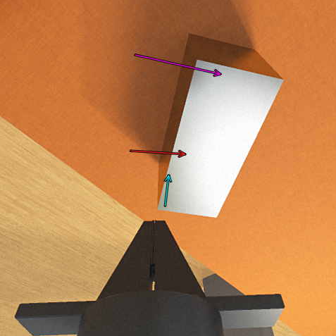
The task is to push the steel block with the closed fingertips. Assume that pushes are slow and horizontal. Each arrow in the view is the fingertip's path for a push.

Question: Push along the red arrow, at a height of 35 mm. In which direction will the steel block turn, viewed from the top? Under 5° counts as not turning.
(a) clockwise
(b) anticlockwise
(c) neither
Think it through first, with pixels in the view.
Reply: The push goes from (130, 150) to (184, 154).
In the view, it goes mostly right.
The center of mass is at (203, 133).
The push's line passes below the center of mass.
Pushing right, below the center of mass, turns it counterclockwise.
Answer: b
